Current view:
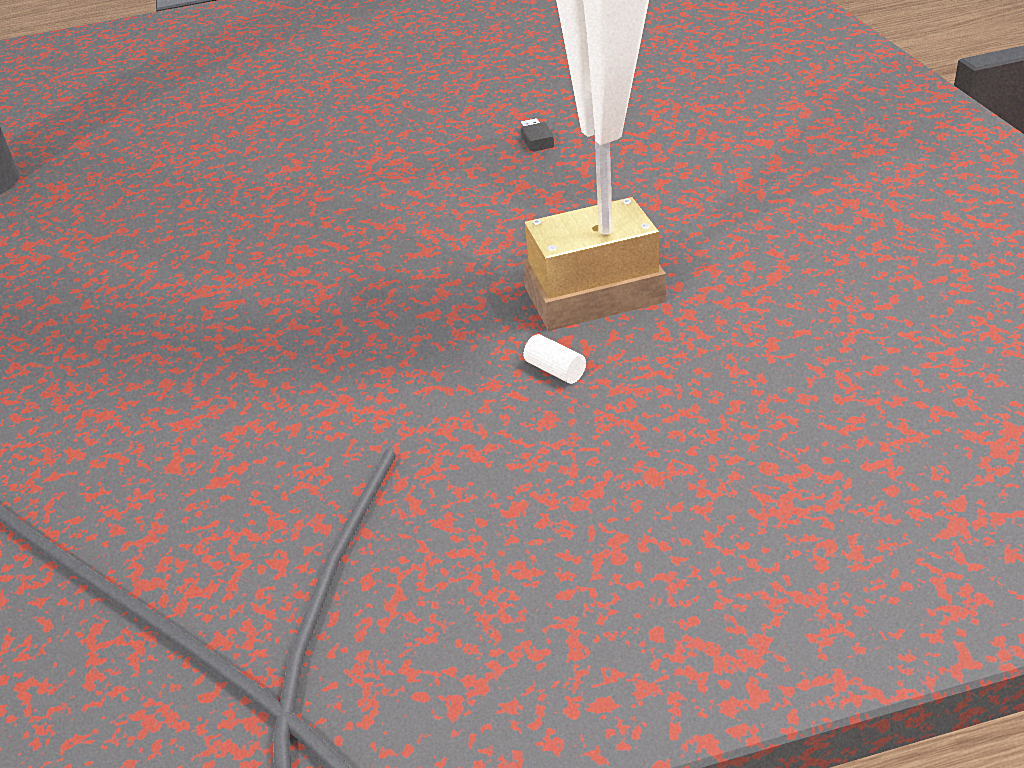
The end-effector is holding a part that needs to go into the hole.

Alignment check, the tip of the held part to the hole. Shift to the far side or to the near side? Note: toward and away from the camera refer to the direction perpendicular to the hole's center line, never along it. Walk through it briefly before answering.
Bottom at [605, 232], hole at [598, 228]
Gap along the axis ≈ 1.4 mm
Pushed straight in, it lands at [605, 234]
Its miss has a component of 6.6 px to the near side
Scale that way ≈ 1.01 px/mm
Offset = 6.6 / 1.01 = 6.5 mm
Answer: far side
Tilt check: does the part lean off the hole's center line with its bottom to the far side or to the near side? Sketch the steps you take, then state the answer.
Bottom at [605, 232]
30 mm back along its center line: [603, 178]
If it were straight, that would be at [603, 181]
The difference has a component of 2.9 px to the far side
At about 0.98 px/mm, that's 2.9 / 0.98 = 3.0 mm
Its back end leans asin(3.0 / 30) = 6° that way, so its bottom points to the near side
Answer: near side
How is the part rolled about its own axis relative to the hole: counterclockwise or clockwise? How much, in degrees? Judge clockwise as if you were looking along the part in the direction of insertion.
Can't tell exactly from this view: probably between 12° clockwise and 20° counterclockwise. A closer look or another angle would help.
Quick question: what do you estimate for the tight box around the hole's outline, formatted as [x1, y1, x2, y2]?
[591, 224, 605, 231]
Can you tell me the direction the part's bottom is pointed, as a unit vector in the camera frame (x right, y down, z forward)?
[0.09, 0.82, 0.56]
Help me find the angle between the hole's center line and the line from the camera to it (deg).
58
